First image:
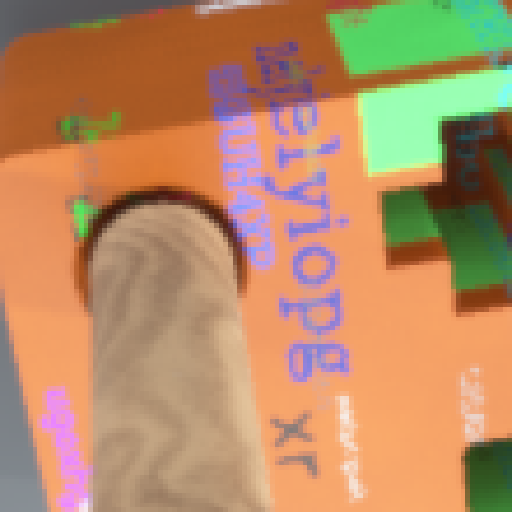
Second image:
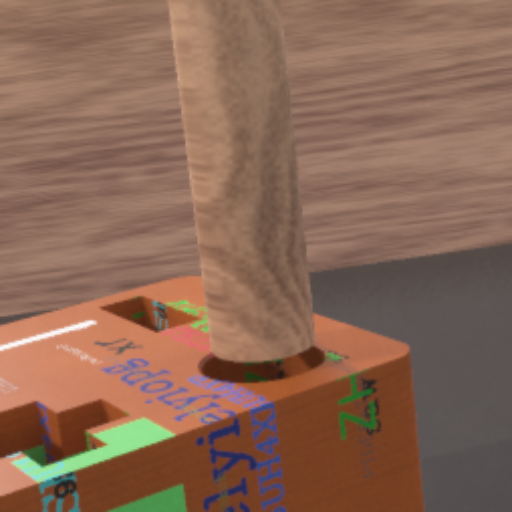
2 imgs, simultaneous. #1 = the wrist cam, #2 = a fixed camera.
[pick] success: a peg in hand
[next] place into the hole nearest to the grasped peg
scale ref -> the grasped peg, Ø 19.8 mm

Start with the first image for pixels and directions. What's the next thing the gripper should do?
It's lined up and straight, so push it straight in.
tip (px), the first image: [162, 270]
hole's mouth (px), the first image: [161, 268]
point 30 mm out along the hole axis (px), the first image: [169, 358]
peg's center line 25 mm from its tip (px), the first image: [167, 345]
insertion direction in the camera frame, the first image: [0.00, -0.49, 0.87]
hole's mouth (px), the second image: [263, 359]
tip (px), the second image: [263, 343]
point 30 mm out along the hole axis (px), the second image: [245, 205]
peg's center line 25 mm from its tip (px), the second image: [248, 215]
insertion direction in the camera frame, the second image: [0.11, 0.97, 0.23]
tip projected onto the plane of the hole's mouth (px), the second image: [265, 360]
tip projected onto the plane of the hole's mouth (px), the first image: [161, 261]
